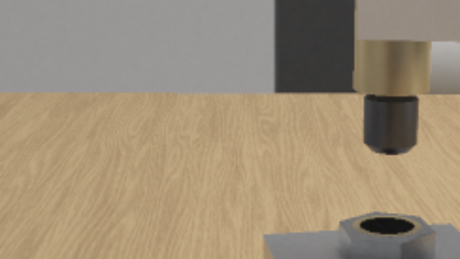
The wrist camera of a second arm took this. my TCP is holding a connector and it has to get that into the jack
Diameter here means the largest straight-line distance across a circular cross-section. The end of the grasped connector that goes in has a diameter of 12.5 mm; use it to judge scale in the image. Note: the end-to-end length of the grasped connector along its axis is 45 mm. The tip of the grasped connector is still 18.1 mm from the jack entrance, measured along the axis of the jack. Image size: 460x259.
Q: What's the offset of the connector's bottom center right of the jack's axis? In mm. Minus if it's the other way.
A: 0.2
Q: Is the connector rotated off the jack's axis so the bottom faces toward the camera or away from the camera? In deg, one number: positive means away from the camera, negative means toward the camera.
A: 0
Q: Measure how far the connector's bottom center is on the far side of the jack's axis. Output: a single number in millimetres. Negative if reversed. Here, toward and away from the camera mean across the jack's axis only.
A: 0.1
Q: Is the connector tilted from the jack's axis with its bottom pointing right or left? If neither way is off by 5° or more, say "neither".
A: neither
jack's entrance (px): (387, 225)
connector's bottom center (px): (390, 150)
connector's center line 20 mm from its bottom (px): (392, 62)
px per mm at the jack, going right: 4.3
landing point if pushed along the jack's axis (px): (387, 225)
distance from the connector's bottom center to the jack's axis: 0.2 mm
